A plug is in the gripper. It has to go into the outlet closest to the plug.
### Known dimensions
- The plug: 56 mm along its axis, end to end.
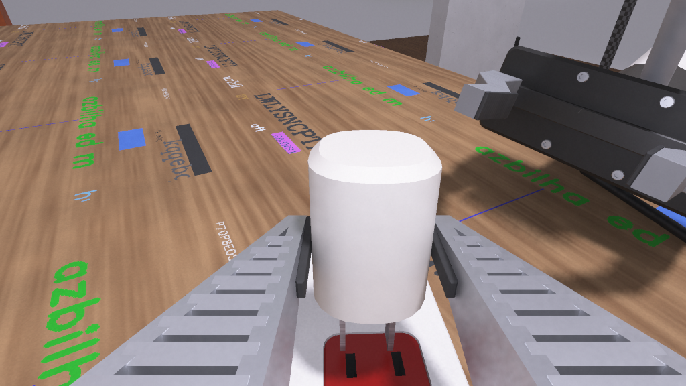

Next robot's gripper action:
Roll the plug 3 degrees anticlockwise, as seen from its rear end. Shift the plug 3 mm to the right and 4 mm nearer to the camera. Then slide it straight in.

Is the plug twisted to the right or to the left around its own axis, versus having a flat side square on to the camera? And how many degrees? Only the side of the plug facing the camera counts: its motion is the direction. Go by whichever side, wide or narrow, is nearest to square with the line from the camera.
5 degrees right

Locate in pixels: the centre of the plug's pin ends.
[365, 342]

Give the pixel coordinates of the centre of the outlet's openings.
[374, 364]

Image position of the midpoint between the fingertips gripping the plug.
[368, 222]

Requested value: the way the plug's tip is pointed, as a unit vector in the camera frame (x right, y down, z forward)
[0.00, 0.90, 0.44]

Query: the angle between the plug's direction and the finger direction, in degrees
91

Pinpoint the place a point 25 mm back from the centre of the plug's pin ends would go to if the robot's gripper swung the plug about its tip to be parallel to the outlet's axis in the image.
[368, 268]

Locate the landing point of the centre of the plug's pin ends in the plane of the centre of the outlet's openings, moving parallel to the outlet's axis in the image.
[365, 352]
